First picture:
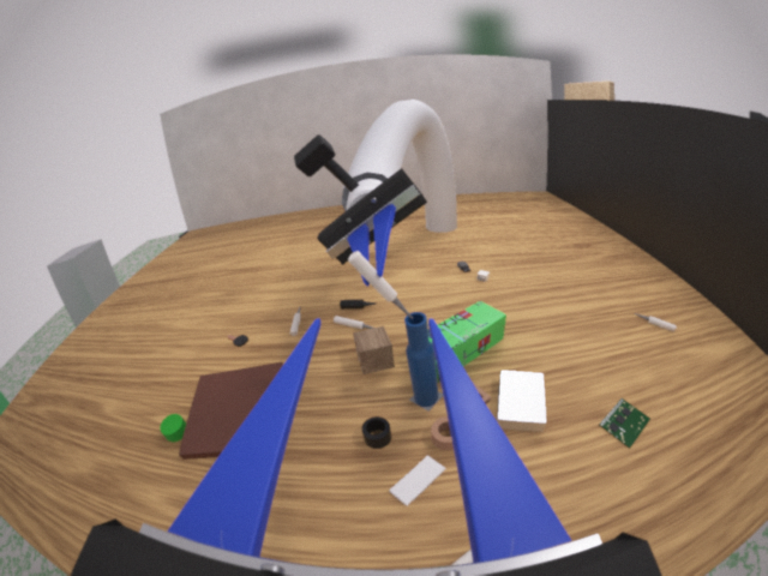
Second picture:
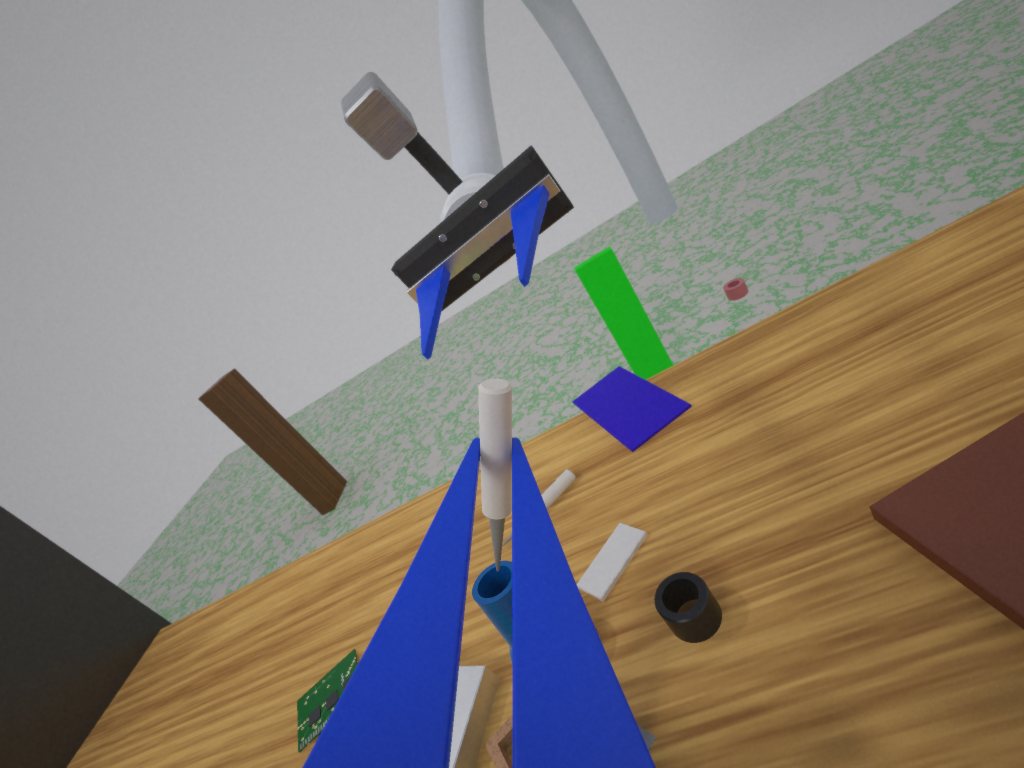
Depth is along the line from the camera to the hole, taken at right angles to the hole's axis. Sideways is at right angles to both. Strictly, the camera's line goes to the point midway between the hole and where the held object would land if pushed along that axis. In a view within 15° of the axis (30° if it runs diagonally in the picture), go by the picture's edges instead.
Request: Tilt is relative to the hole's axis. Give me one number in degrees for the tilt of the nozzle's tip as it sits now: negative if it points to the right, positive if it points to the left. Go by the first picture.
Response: -28°
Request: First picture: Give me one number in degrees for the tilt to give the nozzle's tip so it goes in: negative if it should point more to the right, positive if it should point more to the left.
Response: +28°
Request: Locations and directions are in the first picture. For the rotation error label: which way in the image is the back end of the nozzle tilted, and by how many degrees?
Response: Left, 28°
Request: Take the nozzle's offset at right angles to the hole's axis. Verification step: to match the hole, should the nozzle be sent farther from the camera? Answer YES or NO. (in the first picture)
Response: YES
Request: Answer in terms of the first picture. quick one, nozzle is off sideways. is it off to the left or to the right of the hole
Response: to the left
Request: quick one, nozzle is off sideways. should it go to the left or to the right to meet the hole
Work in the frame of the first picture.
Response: to the right
